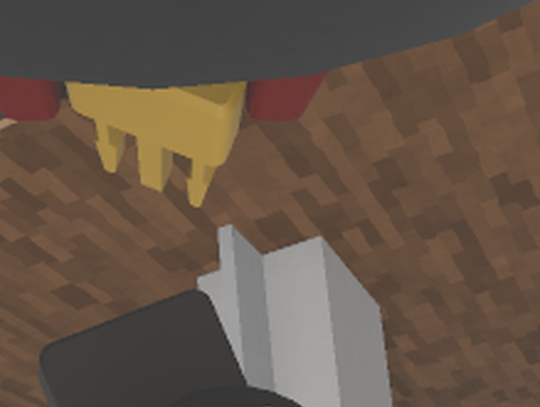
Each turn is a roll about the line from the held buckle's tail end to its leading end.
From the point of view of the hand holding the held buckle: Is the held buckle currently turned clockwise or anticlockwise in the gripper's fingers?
clockwise
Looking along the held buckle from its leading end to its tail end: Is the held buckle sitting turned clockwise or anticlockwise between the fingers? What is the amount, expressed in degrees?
anticlockwise, 22 degrees
